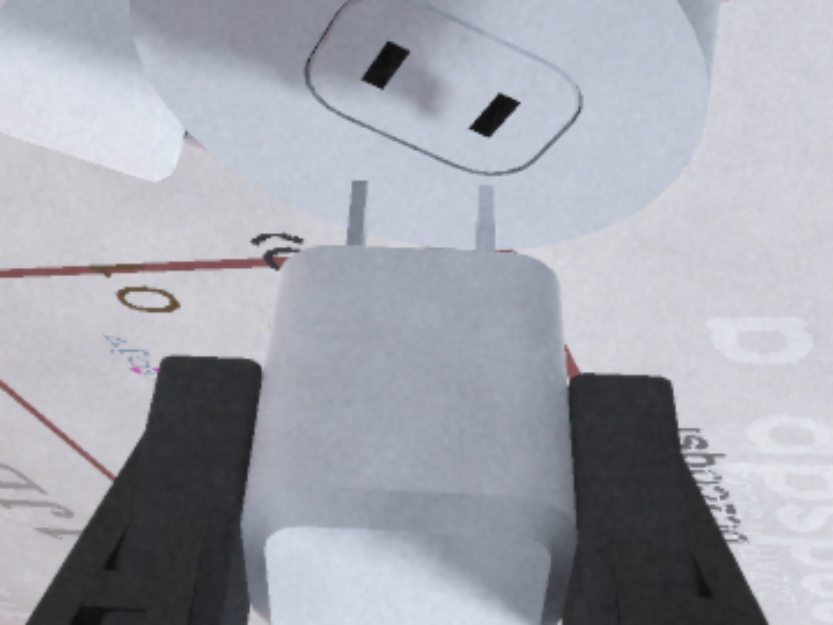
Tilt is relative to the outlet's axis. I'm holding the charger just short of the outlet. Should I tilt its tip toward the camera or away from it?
Toward the camera.
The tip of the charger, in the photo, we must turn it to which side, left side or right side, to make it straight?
right
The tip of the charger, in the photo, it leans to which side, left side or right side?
left
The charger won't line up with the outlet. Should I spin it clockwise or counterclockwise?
Spin it 24° clockwise.
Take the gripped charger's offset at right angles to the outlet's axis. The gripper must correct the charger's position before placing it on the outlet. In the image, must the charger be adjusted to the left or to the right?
To the left
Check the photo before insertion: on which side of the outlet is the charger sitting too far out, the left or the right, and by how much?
The right, 1 mm
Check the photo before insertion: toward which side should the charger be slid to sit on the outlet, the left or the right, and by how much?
The left, 1 mm
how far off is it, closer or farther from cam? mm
farther, 5 mm
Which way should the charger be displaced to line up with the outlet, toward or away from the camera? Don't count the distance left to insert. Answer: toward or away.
toward
